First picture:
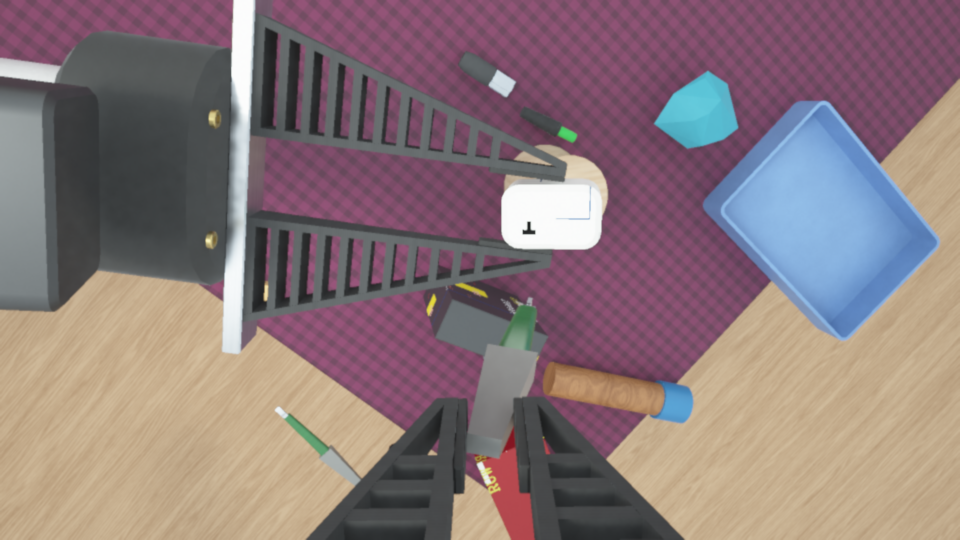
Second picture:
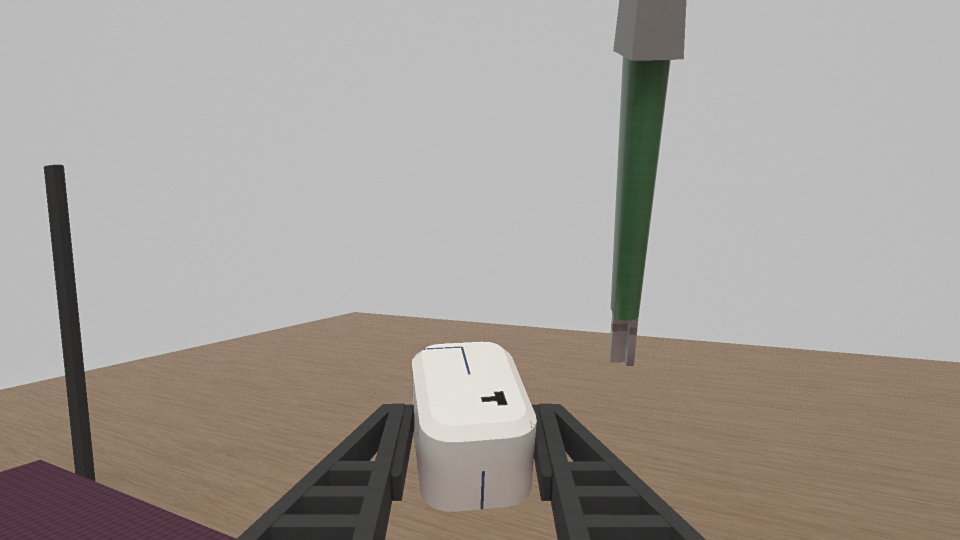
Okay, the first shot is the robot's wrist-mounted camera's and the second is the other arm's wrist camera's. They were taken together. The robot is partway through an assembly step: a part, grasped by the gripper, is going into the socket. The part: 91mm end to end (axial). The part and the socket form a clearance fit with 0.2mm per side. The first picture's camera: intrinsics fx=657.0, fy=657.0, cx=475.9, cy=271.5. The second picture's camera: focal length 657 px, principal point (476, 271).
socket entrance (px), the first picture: (529, 228)

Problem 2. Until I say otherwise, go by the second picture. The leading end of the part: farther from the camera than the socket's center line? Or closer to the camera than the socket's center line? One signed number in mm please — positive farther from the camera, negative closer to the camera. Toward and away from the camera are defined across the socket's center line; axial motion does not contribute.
+8

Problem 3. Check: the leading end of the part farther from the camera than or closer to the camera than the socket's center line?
farther
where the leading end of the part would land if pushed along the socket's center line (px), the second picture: (616, 388)
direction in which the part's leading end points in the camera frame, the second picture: [0.02, 0.91, 0.42]
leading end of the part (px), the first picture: (529, 303)
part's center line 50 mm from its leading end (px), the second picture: (646, 57)

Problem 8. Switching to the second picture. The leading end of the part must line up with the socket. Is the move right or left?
left
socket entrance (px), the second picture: (493, 398)

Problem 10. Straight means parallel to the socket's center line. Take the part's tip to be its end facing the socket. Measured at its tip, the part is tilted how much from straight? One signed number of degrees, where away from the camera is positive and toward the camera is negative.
+2°

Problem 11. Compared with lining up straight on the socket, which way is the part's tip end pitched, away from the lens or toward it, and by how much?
Away from the lens, 2°
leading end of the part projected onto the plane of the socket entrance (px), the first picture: (531, 297)
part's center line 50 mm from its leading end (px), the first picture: (510, 361)
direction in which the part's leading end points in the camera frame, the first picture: [0.17, -0.22, 0.96]
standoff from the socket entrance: 6 mm

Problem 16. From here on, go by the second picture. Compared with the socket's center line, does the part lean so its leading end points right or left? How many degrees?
right, 2°

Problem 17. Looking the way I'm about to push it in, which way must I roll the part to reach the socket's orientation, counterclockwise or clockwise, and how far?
Counterclockwise, 8°.

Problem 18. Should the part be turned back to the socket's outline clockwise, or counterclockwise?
counterclockwise
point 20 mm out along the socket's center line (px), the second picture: (498, 292)
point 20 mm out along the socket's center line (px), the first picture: (523, 242)
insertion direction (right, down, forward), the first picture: [0.15, -0.27, 0.95]
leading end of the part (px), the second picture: (620, 360)
